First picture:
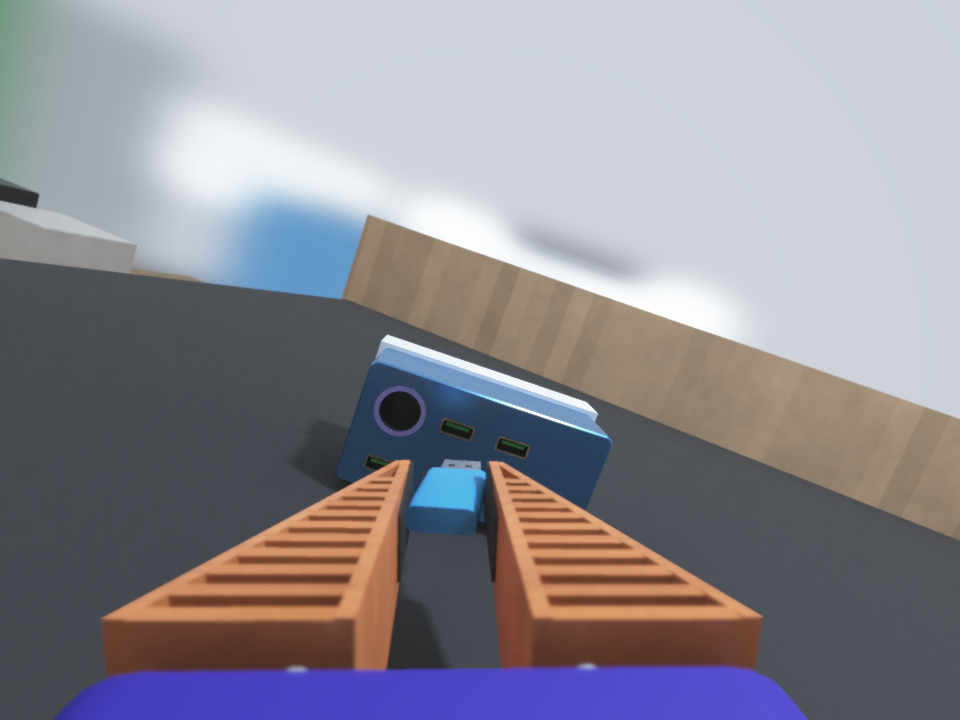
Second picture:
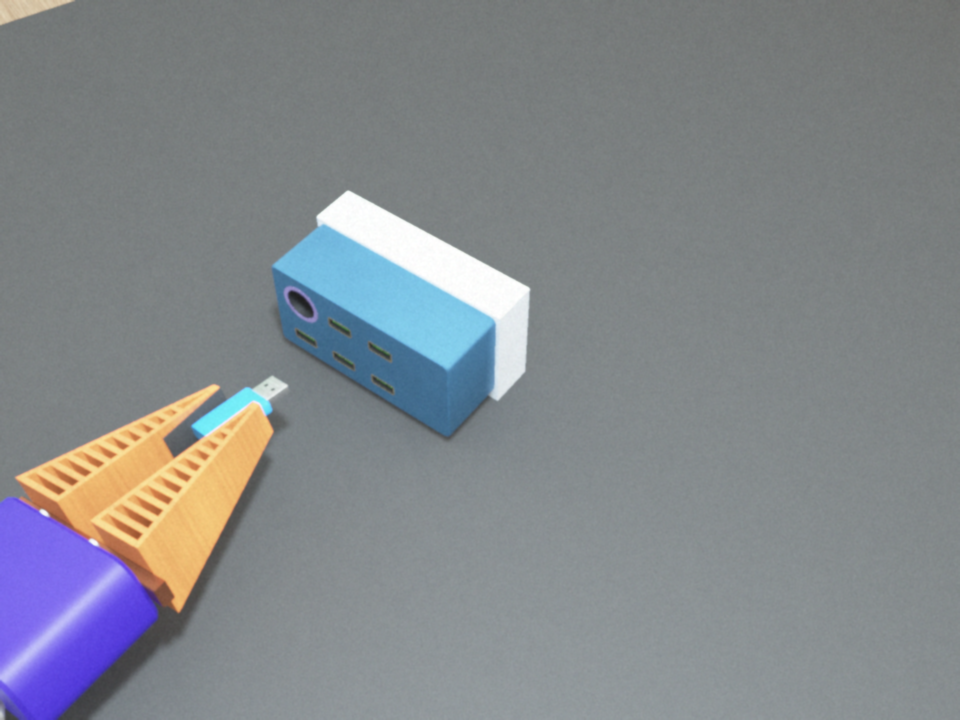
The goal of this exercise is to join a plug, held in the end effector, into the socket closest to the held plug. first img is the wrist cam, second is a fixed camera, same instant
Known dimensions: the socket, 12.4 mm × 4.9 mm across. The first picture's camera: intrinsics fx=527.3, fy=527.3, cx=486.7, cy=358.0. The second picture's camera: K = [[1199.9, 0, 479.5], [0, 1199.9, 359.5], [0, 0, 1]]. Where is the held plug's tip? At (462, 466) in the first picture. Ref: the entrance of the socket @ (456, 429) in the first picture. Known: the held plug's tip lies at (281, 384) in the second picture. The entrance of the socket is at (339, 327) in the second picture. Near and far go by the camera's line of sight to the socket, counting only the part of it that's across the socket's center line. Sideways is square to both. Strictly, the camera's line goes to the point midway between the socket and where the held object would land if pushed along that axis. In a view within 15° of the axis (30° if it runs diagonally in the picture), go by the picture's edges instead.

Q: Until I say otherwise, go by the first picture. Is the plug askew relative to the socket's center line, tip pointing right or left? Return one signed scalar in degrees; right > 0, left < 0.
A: 8
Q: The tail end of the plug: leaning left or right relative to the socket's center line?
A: Left
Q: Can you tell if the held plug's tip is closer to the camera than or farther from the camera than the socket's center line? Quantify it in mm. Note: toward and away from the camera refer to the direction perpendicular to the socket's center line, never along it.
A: 0.1 mm farther
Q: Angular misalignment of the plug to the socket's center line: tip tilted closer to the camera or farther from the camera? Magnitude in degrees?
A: 3° farther
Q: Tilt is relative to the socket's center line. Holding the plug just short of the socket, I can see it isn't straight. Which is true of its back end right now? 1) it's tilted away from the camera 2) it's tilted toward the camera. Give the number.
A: 2
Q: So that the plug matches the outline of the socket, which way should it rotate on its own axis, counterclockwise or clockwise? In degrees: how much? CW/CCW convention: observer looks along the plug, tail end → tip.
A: 17° clockwise
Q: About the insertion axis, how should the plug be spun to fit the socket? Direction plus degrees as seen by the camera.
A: CW 17°
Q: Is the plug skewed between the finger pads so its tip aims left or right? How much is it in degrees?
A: 8° right
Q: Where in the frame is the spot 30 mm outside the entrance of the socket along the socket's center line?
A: (457, 455)
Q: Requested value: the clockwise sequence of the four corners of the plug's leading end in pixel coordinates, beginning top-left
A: (444, 459), (481, 461), (480, 474), (444, 472)
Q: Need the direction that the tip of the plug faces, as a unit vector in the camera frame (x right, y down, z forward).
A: [0.08, -0.11, 0.99]
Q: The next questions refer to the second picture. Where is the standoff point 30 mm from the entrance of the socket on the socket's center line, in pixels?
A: (295, 368)
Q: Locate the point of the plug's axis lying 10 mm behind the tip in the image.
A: (263, 396)
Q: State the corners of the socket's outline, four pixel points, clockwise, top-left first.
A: (328, 318), (349, 330), (350, 337), (329, 325)
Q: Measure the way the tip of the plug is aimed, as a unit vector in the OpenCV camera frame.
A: [0.71, -0.54, 0.45]
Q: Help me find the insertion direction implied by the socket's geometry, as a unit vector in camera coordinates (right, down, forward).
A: [0.60, -0.61, 0.52]
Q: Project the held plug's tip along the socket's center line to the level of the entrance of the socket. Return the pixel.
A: (342, 328)
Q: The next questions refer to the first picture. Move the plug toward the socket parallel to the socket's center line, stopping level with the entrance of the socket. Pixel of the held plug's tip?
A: (461, 429)
